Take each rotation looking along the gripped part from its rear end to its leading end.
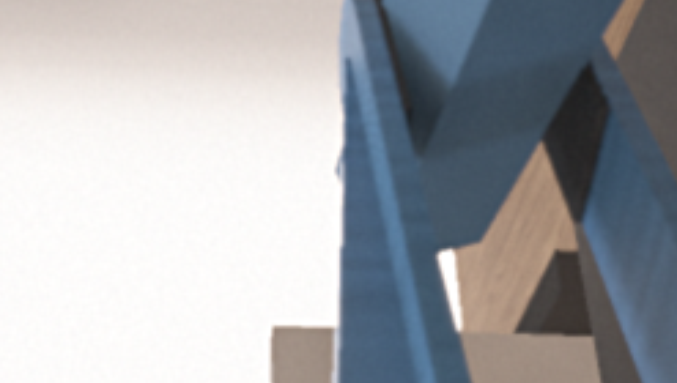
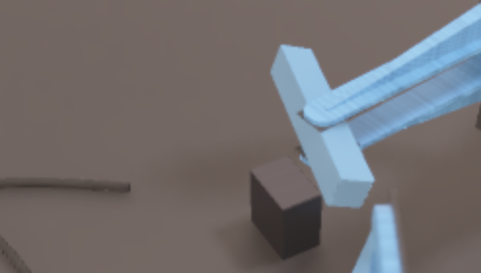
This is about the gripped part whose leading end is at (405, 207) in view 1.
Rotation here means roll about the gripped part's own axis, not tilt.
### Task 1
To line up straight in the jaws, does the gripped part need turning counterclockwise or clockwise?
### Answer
clockwise
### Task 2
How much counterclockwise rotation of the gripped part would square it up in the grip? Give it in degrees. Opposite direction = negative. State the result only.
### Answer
-16
